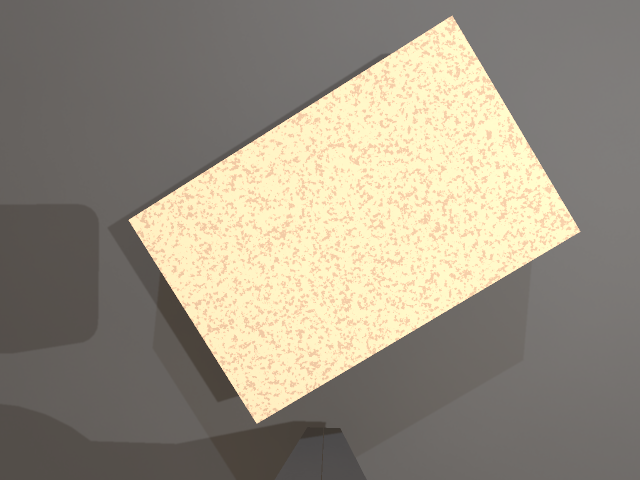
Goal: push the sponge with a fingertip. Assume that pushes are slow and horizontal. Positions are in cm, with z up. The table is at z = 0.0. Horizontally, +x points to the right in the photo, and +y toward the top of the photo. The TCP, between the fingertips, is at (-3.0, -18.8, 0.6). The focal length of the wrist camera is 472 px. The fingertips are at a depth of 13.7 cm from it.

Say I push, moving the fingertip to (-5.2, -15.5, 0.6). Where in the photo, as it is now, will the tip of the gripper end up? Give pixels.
(246, 332)

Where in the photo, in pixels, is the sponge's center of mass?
(349, 224)

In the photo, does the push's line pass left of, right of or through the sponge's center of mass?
Left of it

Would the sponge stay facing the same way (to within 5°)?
No

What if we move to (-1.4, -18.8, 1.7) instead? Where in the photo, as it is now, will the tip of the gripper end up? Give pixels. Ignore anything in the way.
(383, 469)
